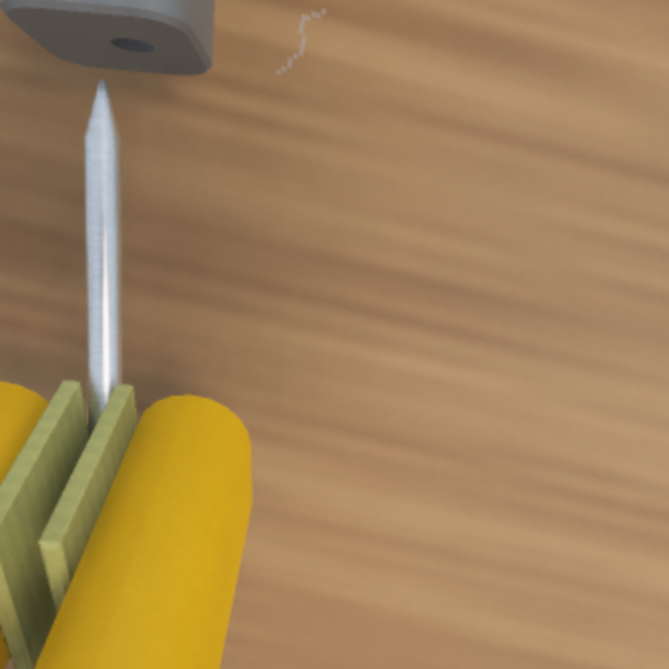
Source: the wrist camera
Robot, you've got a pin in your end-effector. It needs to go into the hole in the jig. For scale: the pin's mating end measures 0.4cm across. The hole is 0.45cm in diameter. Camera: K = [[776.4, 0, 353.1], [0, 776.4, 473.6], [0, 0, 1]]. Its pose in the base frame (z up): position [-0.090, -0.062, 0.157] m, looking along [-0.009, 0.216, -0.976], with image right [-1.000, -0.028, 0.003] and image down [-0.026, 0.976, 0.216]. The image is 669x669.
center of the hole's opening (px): [132, 45]
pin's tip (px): [102, 80]
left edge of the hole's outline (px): [110, 41]
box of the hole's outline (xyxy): [110, 38, 154, 52]
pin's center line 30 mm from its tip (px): [105, 359]
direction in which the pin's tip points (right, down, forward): [0.09, -0.95, -0.30]
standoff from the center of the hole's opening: 0.004 m
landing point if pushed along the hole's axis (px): [102, 40]
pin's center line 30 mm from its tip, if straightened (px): [99, 362]
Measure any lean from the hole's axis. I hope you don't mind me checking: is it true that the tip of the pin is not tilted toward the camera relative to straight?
No
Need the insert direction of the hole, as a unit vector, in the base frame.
[-0.05, -1.00, 0.00]
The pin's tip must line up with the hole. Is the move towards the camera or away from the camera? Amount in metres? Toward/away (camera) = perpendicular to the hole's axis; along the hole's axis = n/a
0.000 m
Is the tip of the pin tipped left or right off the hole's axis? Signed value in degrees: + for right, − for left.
-1
